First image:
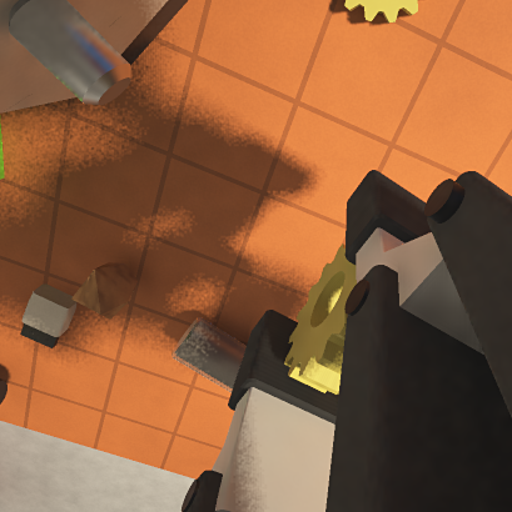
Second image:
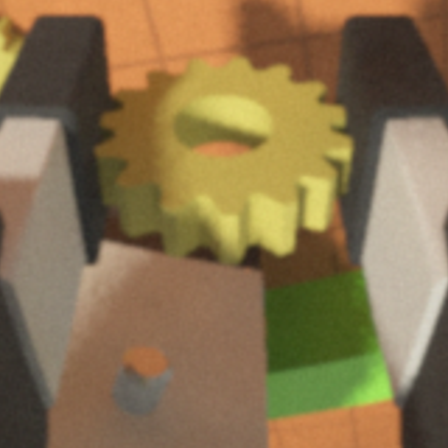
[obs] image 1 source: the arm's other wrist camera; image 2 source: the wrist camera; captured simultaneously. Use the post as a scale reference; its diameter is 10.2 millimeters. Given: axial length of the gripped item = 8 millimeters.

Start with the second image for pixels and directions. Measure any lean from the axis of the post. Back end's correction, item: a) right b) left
a
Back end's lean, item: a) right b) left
b
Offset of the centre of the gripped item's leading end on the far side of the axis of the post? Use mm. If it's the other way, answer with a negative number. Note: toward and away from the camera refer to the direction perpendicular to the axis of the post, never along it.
-0.7
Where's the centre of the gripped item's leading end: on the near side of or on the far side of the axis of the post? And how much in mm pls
Near side, 0.7 mm
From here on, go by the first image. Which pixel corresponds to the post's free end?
[114, 91]
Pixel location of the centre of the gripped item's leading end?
[327, 298]
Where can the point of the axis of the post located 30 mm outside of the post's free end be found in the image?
[240, 215]
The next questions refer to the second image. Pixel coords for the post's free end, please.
[149, 361]
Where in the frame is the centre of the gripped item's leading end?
[222, 172]
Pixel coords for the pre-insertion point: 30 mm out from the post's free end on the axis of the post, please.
[185, 274]
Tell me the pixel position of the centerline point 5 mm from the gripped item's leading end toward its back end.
[222, 144]
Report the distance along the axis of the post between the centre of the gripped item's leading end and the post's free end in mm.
54.8 mm
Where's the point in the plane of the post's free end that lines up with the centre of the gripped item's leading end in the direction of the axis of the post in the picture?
[146, 363]
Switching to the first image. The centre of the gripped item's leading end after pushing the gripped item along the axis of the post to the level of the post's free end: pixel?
[115, 89]
